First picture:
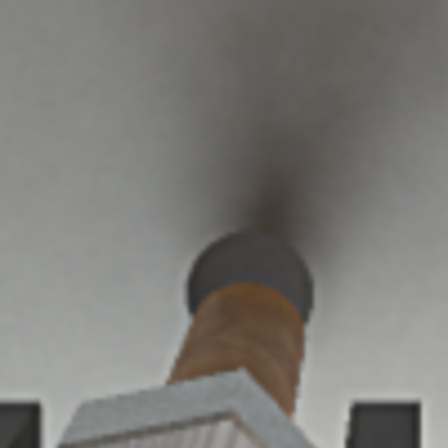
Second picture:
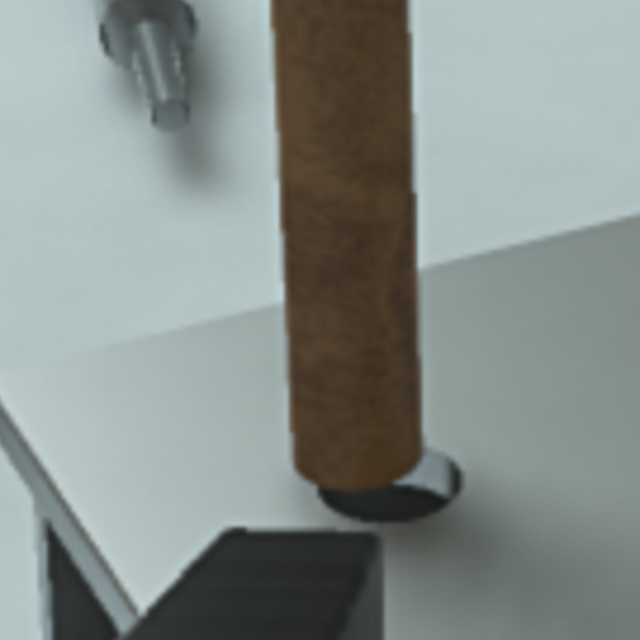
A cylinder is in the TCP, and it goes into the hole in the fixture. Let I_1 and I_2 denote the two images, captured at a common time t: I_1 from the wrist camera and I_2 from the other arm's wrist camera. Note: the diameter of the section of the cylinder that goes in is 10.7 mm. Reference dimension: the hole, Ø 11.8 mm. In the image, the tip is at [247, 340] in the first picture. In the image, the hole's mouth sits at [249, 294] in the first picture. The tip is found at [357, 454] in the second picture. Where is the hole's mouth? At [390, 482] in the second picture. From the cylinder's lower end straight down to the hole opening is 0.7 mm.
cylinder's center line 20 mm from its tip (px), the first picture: [233, 388]
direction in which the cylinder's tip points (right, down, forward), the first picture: [-0.02, -0.19, 0.98]
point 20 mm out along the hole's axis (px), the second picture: [386, 268]
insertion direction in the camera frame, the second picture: [-0.04, 0.93, 0.37]
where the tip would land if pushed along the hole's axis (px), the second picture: [357, 461]
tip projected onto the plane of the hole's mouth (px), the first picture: [247, 338]

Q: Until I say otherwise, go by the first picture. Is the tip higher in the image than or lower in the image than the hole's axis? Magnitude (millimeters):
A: lower, 4 mm

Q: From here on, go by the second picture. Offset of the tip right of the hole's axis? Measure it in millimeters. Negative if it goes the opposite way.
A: -3

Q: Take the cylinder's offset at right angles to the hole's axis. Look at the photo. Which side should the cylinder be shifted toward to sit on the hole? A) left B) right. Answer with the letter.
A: B
